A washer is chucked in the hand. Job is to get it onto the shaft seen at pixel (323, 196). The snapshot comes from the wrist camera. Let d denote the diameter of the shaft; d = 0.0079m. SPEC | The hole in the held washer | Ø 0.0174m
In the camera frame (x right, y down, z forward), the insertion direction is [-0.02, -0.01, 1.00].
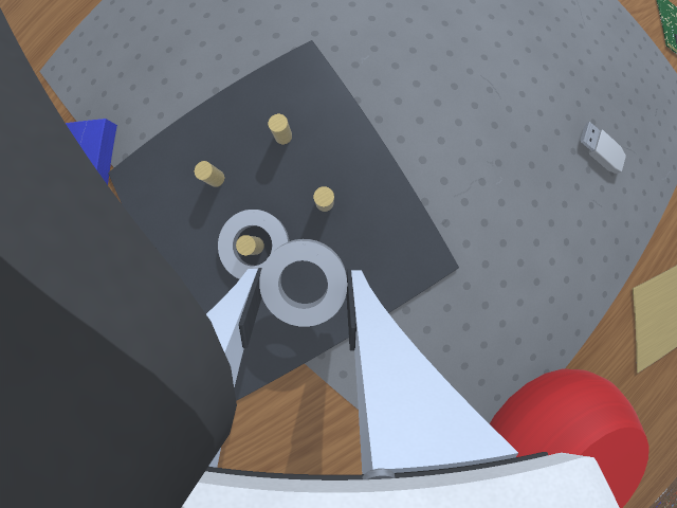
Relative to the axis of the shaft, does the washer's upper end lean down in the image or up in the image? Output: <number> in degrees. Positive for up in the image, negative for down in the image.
-9
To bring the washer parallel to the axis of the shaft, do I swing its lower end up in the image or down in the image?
Down
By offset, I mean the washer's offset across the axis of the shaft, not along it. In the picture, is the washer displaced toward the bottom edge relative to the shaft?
Yes
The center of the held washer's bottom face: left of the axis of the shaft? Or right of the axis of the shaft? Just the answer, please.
Left
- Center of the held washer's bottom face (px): (304, 280)
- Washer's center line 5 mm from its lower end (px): (303, 284)
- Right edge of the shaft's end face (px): (334, 196)
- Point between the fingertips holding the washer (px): (304, 279)
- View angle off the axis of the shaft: 8°
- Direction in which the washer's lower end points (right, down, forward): [-0.01, -0.16, 0.99]
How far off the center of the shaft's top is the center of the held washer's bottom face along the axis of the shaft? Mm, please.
Hard to tell from nearly end-on: probably 0 to 15 mm. A look from the side would help.
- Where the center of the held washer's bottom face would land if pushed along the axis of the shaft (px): (306, 279)
